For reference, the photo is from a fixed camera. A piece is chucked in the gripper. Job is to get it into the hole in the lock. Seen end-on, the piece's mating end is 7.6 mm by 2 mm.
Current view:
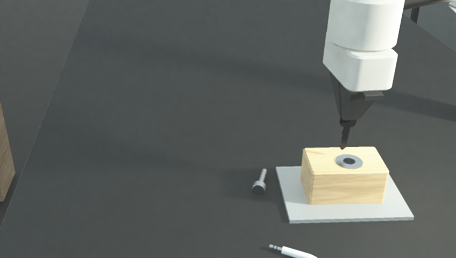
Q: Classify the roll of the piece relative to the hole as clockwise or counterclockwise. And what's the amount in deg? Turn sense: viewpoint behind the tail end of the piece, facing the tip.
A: Unclear from this view: somewhere between 19° clockwise and 46° counterclockwise. I'd look again from closer, or from another side.

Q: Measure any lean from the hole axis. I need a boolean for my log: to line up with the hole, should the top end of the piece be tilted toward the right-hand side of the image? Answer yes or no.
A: no

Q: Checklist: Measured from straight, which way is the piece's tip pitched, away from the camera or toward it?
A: The tip is pitched 7° toward the camera.

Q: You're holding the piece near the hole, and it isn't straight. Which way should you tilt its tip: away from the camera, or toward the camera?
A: away

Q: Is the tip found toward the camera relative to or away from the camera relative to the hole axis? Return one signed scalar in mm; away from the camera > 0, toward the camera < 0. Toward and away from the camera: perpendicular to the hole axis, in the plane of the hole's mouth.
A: 9

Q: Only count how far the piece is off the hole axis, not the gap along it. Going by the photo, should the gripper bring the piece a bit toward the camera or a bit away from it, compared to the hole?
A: A bit toward the camera, 9 mm.
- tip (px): (341, 149)
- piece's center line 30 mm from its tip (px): (347, 125)
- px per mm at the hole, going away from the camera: 0.5
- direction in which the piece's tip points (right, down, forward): [-0.12, 0.91, 0.39]
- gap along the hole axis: 8 mm
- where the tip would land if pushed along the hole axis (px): (340, 155)
